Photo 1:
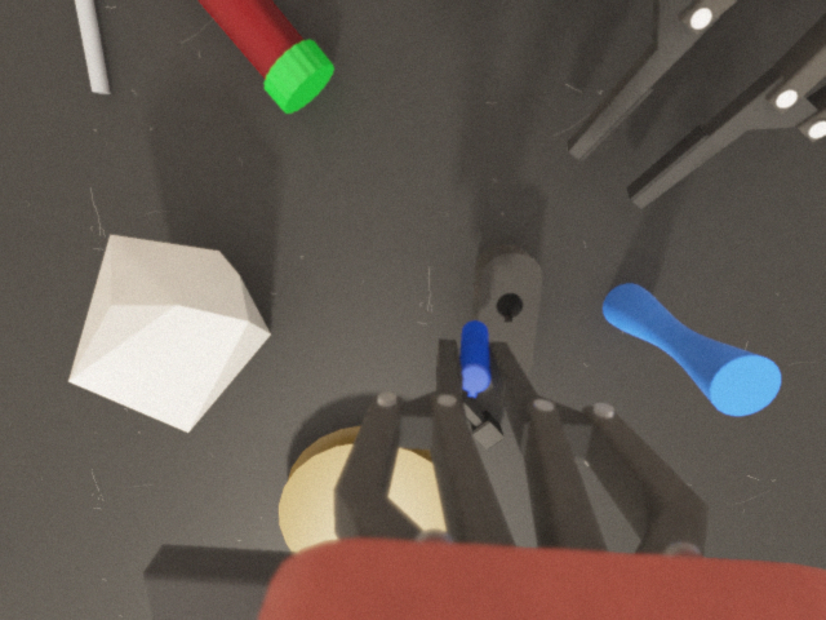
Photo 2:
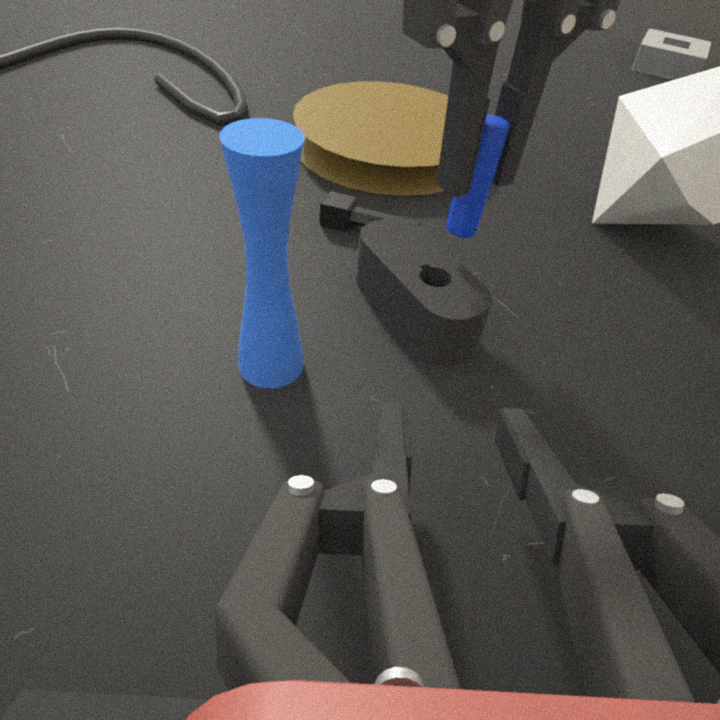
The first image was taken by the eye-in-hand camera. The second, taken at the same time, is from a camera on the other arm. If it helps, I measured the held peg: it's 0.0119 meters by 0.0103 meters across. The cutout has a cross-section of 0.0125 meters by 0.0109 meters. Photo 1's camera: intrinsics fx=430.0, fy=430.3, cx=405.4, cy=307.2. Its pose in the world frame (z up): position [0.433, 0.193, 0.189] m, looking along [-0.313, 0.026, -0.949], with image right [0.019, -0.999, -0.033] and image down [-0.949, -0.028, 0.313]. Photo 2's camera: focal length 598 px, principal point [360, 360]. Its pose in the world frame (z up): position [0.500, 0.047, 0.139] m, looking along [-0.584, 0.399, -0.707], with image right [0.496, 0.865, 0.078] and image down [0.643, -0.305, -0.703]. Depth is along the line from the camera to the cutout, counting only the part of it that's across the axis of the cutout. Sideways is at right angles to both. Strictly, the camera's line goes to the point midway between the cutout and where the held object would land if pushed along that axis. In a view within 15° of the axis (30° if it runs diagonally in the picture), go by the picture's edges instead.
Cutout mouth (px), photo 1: [509, 305]
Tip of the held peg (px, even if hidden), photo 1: [474, 331]
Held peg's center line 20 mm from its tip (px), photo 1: [474, 354]
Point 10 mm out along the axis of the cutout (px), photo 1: [514, 313]
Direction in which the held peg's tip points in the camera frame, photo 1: [0.16, -0.35, 0.92]
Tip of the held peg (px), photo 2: [460, 231]
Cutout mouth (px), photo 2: [435, 276]
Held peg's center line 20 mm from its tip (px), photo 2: [477, 174]
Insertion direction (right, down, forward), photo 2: [-0.08, 0.70, 0.71]
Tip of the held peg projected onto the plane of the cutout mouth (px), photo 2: [455, 252]
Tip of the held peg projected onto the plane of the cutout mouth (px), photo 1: [472, 324]
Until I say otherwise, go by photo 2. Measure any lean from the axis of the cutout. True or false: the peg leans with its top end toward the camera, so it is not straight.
False
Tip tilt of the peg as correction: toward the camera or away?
As correction, the tip should be tilted 7° away from the camera.
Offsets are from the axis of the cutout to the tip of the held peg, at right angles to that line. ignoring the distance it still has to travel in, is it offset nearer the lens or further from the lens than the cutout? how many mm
further from the lens, 16.2 mm
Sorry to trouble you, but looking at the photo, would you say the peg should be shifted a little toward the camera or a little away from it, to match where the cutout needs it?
toward
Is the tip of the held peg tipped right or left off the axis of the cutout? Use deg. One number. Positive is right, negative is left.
-3
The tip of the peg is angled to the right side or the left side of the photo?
It is angled to the left side.
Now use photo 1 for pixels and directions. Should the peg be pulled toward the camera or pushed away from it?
pulled
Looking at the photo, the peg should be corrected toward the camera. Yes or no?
Yes
